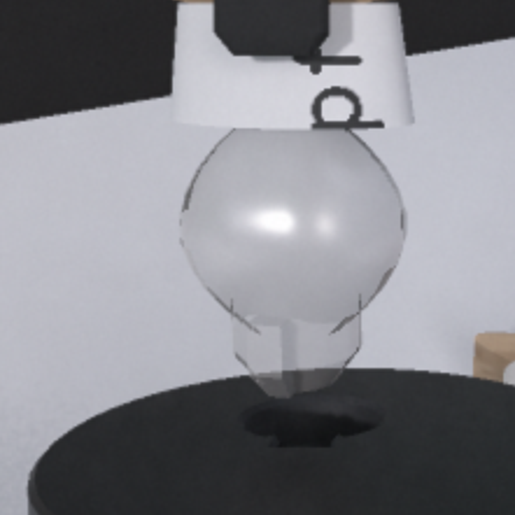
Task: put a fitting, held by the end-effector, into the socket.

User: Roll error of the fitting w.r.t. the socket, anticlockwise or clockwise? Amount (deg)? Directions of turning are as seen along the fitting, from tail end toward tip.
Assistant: Clockwise, 13°
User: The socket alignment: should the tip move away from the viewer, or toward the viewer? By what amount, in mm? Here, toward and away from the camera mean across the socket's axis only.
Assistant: Away, 5.7 mm
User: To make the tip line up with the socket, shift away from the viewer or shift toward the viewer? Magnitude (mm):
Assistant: Away, 5.7 mm
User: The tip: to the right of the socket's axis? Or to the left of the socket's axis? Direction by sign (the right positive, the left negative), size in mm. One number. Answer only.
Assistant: -1.6
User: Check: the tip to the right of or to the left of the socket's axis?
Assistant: Left
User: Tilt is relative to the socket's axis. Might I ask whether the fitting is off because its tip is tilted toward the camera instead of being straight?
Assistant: No
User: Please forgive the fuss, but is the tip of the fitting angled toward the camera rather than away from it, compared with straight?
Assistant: No
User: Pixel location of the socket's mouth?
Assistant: [313, 415]
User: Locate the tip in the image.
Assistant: [298, 376]
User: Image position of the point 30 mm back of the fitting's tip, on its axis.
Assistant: [289, 101]
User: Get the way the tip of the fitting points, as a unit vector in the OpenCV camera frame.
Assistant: [0.00, 0.98, 0.21]
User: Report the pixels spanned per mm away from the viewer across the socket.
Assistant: 2.7
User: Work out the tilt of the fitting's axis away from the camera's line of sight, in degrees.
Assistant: 68°
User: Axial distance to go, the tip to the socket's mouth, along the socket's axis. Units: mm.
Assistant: 6.2 mm
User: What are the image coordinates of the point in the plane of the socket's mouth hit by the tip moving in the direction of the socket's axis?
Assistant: [299, 432]
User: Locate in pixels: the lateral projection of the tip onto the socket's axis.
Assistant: [313, 363]
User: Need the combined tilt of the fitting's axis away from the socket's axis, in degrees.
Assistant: 7°
